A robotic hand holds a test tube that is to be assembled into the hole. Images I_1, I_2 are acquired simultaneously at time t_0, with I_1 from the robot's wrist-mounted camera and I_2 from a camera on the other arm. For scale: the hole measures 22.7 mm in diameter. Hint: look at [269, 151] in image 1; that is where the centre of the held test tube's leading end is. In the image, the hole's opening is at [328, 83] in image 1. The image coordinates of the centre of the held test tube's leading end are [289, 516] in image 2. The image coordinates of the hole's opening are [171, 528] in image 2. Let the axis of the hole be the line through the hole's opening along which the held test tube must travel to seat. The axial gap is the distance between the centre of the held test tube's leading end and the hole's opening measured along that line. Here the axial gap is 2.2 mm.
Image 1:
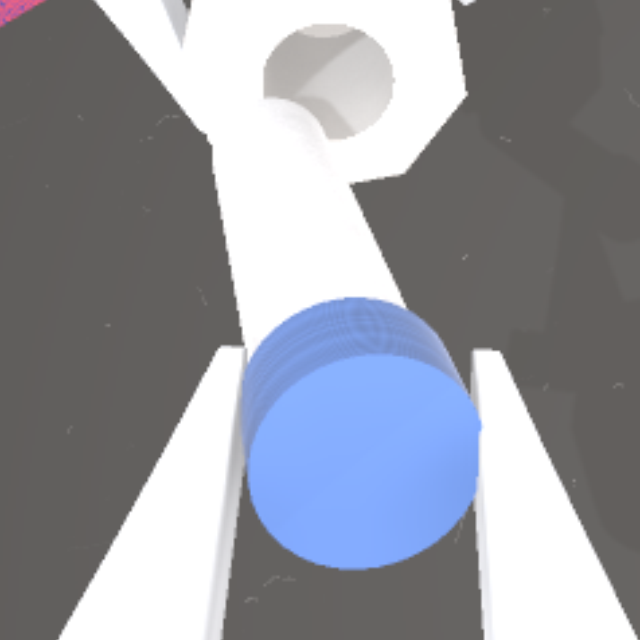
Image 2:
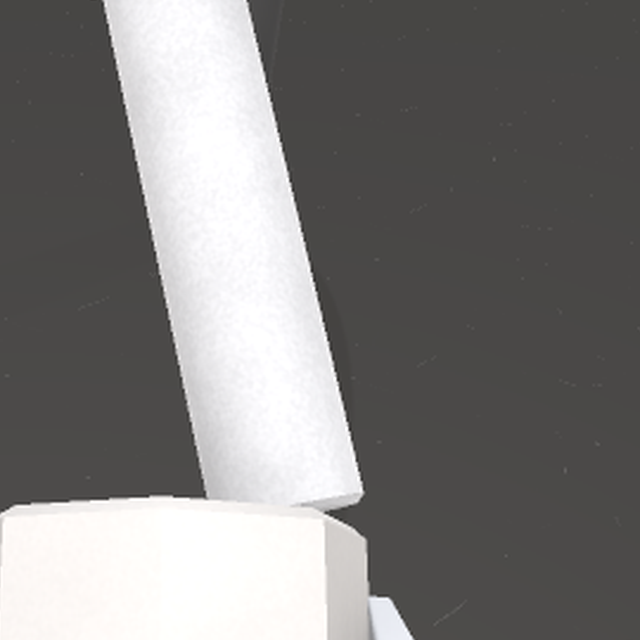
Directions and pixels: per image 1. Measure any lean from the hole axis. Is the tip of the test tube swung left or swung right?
It's swung left.
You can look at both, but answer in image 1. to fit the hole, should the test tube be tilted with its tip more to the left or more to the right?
right
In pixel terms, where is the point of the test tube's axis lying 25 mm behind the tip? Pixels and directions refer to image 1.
[285, 202]
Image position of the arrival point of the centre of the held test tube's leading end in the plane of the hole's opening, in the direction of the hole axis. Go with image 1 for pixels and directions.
[269, 145]
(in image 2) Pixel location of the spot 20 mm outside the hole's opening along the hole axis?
[173, 373]
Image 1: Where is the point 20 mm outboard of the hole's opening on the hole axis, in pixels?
[330, 140]
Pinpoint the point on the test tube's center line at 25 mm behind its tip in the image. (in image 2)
[248, 331]
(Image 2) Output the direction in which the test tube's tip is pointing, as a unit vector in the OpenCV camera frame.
[0.20, 0.96, -0.21]
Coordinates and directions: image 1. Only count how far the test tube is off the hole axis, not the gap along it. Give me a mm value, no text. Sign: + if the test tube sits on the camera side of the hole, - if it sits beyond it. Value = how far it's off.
-12.1
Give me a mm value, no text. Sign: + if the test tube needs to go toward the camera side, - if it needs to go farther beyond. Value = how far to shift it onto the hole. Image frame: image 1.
12.1
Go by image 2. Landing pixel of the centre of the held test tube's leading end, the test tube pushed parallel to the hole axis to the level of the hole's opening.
[289, 533]
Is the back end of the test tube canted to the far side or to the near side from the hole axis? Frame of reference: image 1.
near side
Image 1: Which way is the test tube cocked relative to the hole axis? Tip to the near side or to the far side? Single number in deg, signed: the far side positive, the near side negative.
11
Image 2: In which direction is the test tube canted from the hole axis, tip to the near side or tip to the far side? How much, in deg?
6° to the far side
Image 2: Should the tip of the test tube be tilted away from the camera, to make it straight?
No
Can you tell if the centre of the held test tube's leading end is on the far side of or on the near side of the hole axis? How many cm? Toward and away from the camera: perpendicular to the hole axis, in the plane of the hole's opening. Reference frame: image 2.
0.50 cm to the far side
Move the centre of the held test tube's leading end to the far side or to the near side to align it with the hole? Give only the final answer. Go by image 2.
near side
